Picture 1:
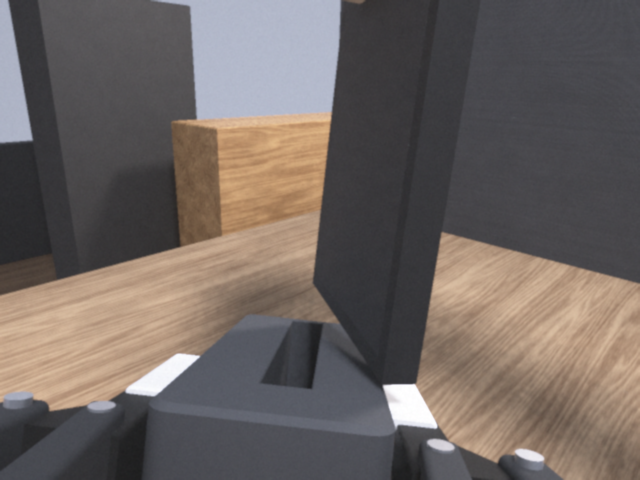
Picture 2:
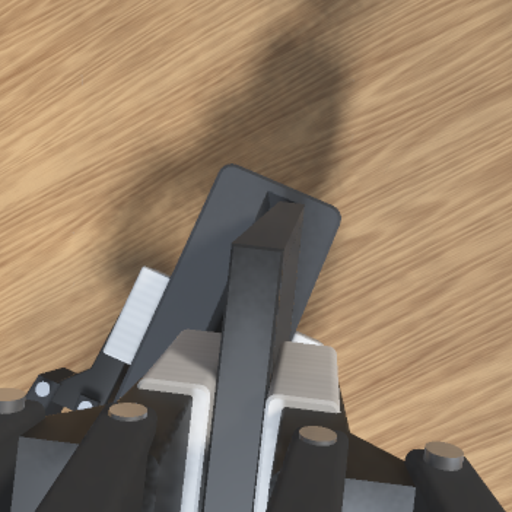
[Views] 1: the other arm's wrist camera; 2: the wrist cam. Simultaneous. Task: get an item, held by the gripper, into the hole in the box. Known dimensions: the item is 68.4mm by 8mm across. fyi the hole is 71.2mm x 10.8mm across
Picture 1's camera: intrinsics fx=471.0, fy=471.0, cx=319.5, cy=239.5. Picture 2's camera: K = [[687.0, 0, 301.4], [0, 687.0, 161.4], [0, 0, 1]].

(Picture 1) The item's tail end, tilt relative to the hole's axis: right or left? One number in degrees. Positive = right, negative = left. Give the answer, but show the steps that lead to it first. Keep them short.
Tip at (352, 323)
50 mm back along its center line: (375, 143)
If it were straight, that would be at (370, 146)
The difference has a component of 3.3 px right
At about 3.7 px/mm, that's 3.3 / 3.7 = 0.9 mm
Its tail end leans asin(0.9 / 50) = 1° that way, so its tip points left
Answer: 1

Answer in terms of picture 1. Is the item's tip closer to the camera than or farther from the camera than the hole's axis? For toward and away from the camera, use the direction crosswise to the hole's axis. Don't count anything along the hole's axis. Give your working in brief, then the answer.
Tip at (352, 323), hole at (299, 345)
Gap along the axis ≈ 7.6 mm
Pushed straight in, it lands at (349, 349)
Its miss has a component of 1.0 px farther from the camera
Scale that way ≈ 0.85 px/mm
Offset = 1.0 / 0.85 = 1.2 mm
Answer: Farther

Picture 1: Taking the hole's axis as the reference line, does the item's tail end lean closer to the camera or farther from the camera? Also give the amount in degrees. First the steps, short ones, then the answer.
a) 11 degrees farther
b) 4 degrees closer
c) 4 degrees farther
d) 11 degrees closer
If it were straight, the item would be seen about 80° from end-on
It's seen about 69° from end-on
Its tail end leans 80 - 69 = 11° closer to the camera, so its tip points farther from the camera
Answer: d

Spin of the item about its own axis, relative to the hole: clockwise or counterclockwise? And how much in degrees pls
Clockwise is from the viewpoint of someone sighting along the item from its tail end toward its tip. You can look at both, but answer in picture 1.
Counterclockwise, 17 degrees

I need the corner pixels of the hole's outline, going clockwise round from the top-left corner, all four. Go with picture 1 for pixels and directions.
(292, 320), (322, 323), (311, 388), (259, 382)

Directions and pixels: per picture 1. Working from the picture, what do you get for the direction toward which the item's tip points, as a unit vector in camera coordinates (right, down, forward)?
[-0.11, 0.97, 0.21]

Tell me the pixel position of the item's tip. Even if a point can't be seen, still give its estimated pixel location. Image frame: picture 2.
(280, 311)

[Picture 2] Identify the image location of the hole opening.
(239, 296)

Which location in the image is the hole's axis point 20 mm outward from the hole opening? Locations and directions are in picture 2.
(234, 297)

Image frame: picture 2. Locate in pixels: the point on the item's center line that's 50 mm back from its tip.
(266, 355)

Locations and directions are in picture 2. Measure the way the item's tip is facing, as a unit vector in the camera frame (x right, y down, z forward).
[0.03, 0.00, 1.00]

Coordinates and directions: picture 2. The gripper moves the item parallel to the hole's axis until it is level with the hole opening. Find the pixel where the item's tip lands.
(280, 310)

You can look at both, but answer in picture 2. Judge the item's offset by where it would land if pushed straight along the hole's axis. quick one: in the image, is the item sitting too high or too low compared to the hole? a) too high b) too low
b

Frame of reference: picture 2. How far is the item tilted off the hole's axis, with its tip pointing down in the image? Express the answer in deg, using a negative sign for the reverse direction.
-11

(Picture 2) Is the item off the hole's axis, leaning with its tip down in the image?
No
